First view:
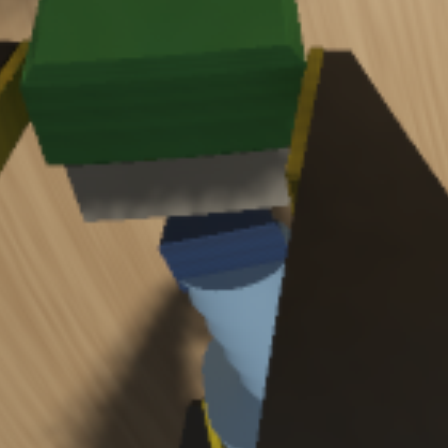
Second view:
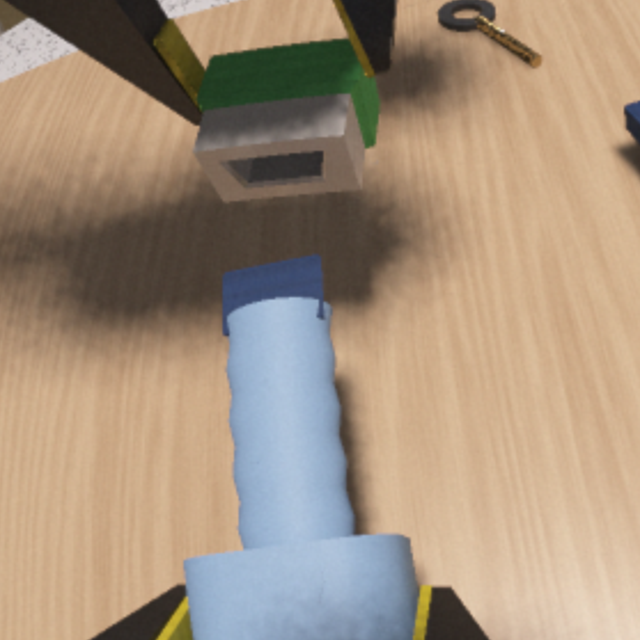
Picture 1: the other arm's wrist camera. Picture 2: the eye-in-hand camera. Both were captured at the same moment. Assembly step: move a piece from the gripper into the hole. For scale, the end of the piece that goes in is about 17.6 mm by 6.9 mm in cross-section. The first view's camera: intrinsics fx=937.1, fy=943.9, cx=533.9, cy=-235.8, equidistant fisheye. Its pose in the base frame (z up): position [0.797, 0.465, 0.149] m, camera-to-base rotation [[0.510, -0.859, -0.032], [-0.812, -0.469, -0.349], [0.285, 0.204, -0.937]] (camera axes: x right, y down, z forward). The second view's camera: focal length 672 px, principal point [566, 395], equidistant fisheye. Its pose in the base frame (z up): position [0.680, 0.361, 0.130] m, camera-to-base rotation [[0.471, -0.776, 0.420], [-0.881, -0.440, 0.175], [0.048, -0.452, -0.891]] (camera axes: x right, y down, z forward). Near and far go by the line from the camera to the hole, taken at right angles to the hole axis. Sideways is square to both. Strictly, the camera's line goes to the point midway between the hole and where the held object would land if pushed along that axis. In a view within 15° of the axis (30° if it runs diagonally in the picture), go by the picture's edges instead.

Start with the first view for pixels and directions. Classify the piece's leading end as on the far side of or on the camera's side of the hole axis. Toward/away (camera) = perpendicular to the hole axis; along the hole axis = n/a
Far side
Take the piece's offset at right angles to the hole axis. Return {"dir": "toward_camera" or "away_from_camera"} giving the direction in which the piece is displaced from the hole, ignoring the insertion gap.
{"dir": "away_from_camera"}
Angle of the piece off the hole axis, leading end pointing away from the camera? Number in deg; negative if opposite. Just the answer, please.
-1
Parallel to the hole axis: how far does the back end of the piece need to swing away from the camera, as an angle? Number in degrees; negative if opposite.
-1
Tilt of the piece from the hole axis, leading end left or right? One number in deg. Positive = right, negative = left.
-8
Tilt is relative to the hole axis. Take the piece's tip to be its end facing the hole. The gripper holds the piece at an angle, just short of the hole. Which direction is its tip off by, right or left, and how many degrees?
Left, 8 degrees
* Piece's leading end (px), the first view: [214, 216]
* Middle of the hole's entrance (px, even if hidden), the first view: [194, 166]
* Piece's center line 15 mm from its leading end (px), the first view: [244, 276]
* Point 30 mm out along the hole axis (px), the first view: [232, 308]
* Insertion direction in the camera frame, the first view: [0.05, -0.93, -0.37]
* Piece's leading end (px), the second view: [276, 271]
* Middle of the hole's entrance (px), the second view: [278, 170]
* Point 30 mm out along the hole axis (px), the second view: [255, 328]
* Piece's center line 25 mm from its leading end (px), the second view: [284, 412]
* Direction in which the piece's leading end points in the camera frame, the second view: [-0.19, -0.95, 0.24]
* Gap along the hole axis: 16.8 mm
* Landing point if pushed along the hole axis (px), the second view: [288, 190]
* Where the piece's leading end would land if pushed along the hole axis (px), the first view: [194, 130]
